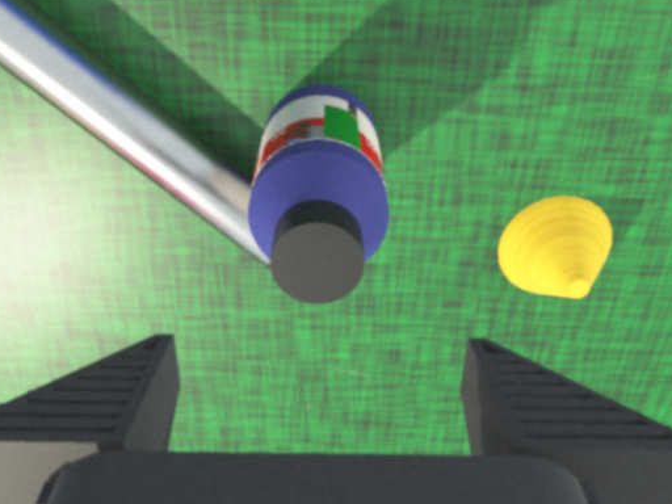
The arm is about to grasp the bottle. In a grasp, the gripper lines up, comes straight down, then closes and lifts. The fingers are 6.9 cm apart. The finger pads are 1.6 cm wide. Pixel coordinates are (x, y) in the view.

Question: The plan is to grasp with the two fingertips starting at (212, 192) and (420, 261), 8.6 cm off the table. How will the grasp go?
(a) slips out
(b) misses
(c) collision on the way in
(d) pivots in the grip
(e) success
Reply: e
